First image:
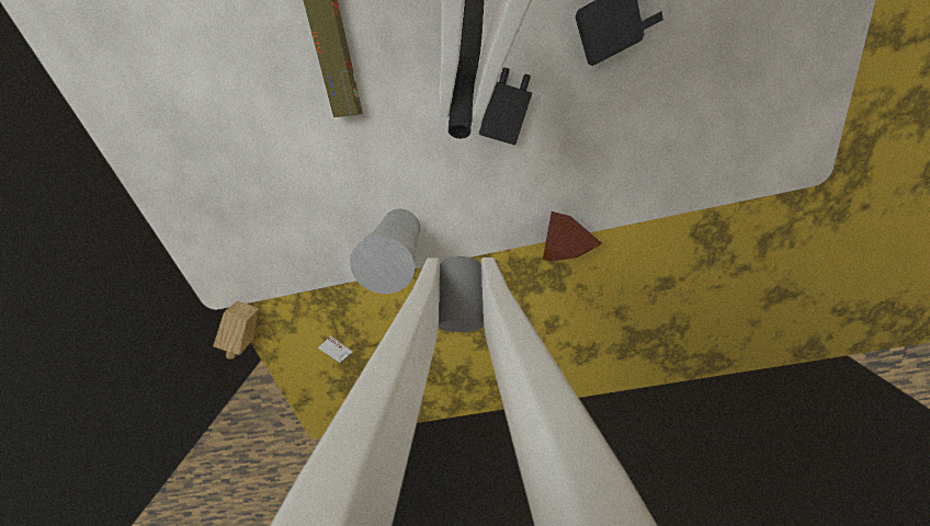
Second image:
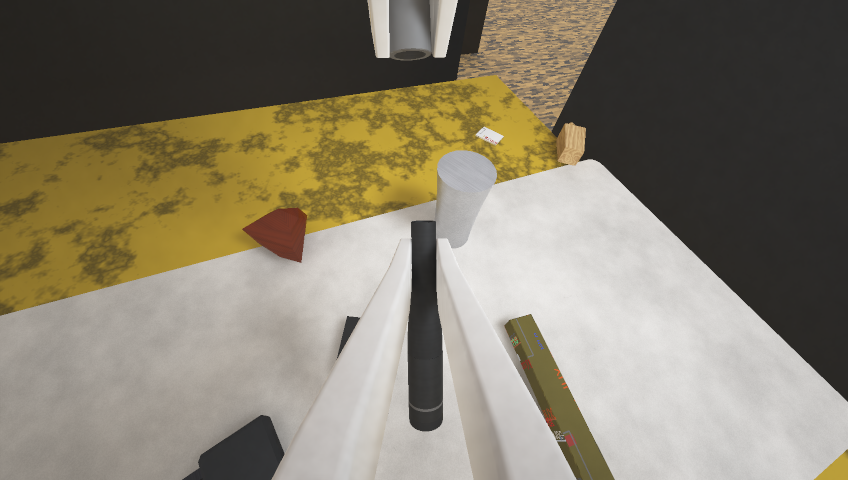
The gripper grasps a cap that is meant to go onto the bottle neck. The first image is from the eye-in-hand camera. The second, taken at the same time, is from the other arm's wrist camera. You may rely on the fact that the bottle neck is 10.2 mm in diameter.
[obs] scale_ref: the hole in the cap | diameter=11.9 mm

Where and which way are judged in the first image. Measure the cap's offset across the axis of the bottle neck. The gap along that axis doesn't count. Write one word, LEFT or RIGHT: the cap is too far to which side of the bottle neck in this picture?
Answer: RIGHT

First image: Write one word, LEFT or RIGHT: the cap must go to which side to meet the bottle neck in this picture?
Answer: LEFT

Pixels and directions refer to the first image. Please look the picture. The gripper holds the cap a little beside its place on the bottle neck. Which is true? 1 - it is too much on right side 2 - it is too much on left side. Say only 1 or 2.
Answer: 1

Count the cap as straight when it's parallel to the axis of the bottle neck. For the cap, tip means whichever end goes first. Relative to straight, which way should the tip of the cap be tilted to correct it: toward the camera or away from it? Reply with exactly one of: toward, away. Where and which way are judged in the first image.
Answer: toward

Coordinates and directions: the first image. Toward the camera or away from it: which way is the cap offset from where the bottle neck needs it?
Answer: Toward

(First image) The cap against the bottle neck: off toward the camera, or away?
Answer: toward the camera

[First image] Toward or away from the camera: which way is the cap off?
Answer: Toward the camera

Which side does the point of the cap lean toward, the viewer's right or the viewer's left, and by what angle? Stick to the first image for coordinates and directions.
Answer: The viewer's left, 4°

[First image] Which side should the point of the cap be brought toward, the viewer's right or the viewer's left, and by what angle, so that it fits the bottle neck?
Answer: The viewer's right, 4°

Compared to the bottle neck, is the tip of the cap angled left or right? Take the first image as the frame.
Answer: Left.
